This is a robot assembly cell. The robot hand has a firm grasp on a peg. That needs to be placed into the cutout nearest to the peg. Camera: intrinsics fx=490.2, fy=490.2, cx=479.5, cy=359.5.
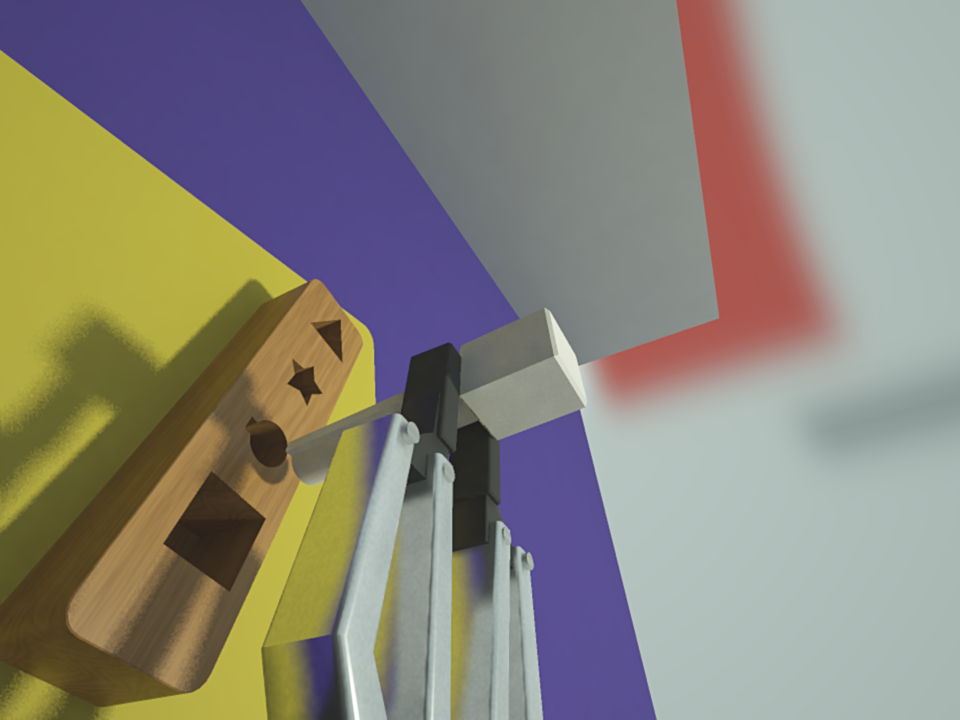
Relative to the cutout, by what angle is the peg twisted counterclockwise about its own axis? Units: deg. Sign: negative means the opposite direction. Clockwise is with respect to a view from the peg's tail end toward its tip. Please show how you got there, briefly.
Across its tip, its midline runs from [289, 451] to [322, 476]
Matched to the cutout, that would run from [290, 449] to [321, 478]
So it's rolled about 6° counterclockwise
Final answer: 6
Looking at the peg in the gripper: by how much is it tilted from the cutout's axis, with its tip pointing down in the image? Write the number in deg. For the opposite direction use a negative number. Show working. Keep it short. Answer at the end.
Tip at [306, 464]
50 mm back along its center line: [427, 413]
If it were straight, that would be at [431, 422]
The difference has a component of 9.3 px up in the image
At about 3.19 px/mm, that's 9.3 / 3.19 = 2.9 mm
Its tail end leans asin(2.9 / 50) = 3° that way, so its tip points down in the image
Final answer: 3
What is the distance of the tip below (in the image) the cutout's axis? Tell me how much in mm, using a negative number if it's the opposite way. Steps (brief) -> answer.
Tip at [306, 464], cutout at [269, 443]
Gap along the axis ≈ 12.1 mm
Pushed straight in, it lands at [279, 473]
Its miss has a component of 31.3 px down in the image
Scale that way ≈ 2.83 px/mm
Offset = 31.3 / 2.83 = 11.1 mm
Final answer: 11.1
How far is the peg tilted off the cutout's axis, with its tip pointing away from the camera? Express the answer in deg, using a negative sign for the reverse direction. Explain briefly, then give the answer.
Tip at [306, 464]
50 mm back along its center line: [427, 413]
If it were straight, that would be at [431, 422]
The difference has a component of 0.3 px toward the camera
At about 1.41 px/mm, that's 0.3 / 1.41 = 0.2 mm
Its tail end leans asin(0.2 / 50) = 0° that way
Final answer: 0
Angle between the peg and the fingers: 92 deg
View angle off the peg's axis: 50 deg
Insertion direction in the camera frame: [-0.89, 0.33, 0.31]
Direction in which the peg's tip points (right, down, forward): [-0.87, 0.38, 0.31]
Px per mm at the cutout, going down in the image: 2.8
